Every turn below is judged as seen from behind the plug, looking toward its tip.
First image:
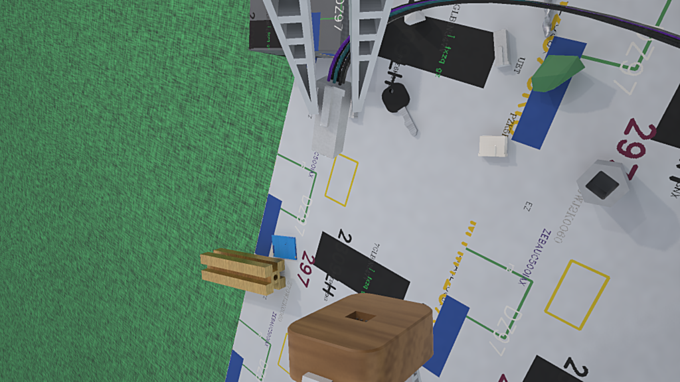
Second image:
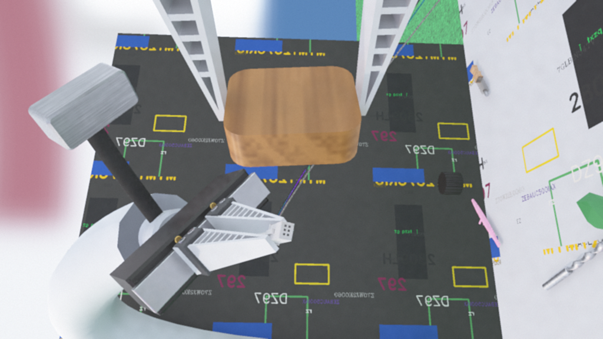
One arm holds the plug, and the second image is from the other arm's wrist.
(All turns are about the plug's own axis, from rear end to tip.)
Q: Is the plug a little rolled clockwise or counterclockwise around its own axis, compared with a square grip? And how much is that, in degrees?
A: clockwise, 31.6°
